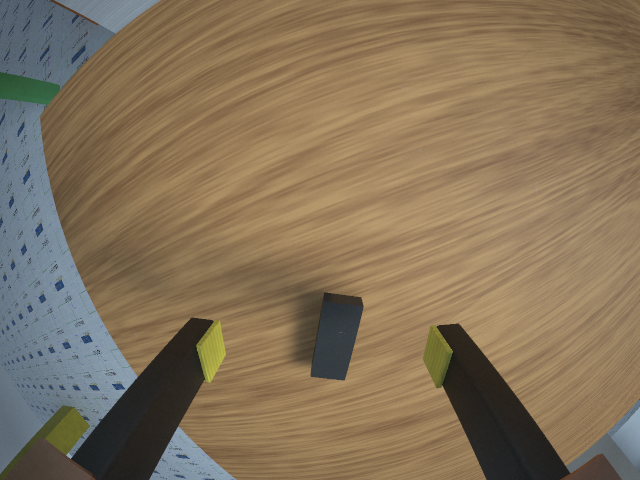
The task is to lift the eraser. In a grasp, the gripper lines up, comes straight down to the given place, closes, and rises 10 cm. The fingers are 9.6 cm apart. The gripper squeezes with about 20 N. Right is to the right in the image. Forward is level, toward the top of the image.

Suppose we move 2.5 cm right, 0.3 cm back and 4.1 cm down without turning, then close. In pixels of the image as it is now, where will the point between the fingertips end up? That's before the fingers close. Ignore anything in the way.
(367, 309)

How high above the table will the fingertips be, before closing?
0.7 cm

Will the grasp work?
Yes.
